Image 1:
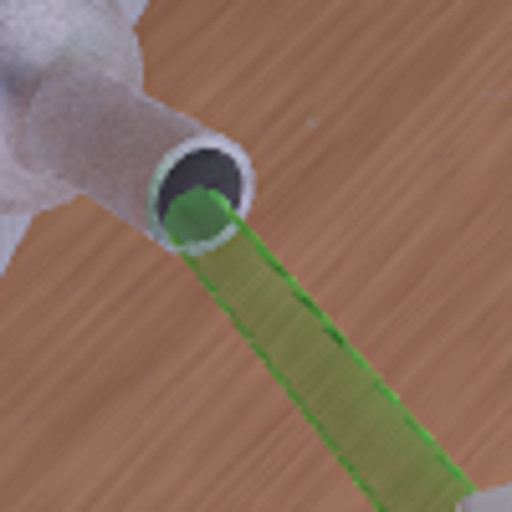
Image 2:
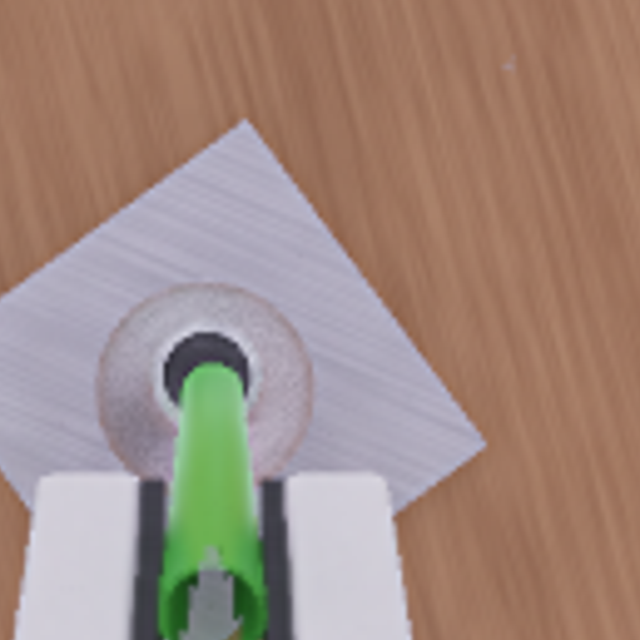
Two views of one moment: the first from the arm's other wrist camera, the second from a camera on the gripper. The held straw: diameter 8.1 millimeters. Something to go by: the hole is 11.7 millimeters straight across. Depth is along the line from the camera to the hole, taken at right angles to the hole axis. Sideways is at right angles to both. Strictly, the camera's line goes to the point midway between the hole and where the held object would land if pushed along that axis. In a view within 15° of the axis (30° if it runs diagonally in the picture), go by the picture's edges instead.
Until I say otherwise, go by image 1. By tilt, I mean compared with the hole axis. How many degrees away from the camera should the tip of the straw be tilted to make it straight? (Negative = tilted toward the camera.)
-7°
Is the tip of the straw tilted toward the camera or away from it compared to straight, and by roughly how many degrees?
Away from the camera, 7°
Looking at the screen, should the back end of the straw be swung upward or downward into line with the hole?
upward
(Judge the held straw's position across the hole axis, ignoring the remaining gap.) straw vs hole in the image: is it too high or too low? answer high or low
low
